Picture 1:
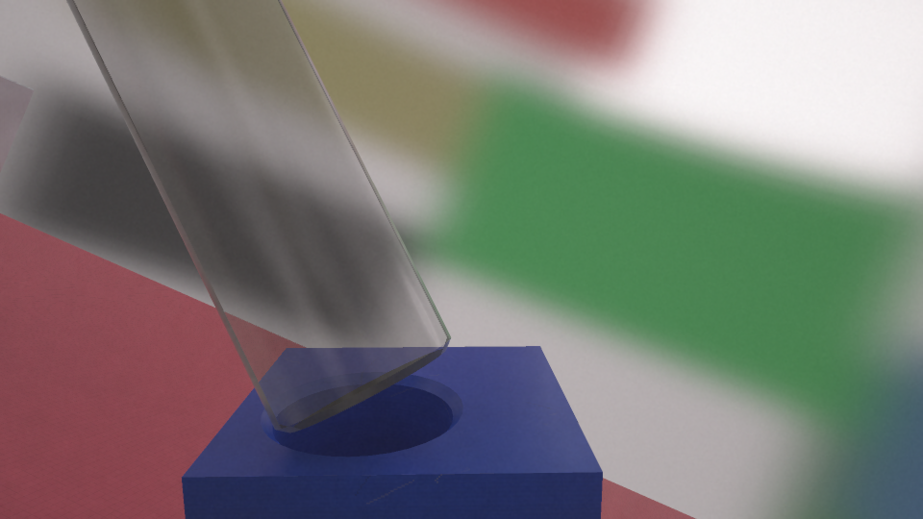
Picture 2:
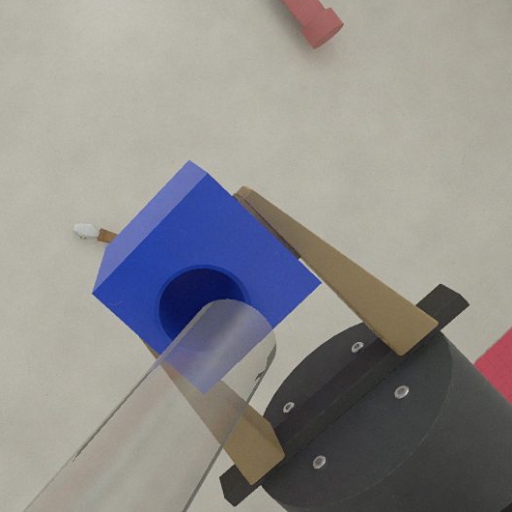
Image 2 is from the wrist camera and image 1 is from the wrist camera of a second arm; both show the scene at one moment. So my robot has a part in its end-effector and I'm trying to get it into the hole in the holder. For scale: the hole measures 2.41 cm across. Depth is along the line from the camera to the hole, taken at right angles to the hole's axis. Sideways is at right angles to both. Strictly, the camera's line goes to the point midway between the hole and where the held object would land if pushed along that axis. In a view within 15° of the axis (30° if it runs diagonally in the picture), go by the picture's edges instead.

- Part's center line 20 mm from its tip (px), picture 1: (295, 238)
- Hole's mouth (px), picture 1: (364, 407)
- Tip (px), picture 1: (369, 388)
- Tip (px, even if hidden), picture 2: (234, 336)
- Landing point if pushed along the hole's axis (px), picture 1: (370, 438)
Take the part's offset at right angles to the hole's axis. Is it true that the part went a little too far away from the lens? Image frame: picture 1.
No
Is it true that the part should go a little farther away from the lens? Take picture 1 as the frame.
Yes
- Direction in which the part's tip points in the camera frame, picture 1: [0.45, 0.89, -0.04]
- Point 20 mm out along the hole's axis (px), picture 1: (359, 262)
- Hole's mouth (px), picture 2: (202, 312)
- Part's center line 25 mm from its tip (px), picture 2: (198, 387)
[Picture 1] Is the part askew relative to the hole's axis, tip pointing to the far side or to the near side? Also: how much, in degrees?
Near side, 17°
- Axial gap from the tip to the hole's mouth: 6.4 mm
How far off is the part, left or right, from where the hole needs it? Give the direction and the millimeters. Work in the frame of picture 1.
0.7 mm right
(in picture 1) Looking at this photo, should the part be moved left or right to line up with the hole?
It should be moved left.
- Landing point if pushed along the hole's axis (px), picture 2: (231, 328)
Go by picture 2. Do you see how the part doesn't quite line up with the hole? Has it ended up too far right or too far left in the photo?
It's ended up too far right.
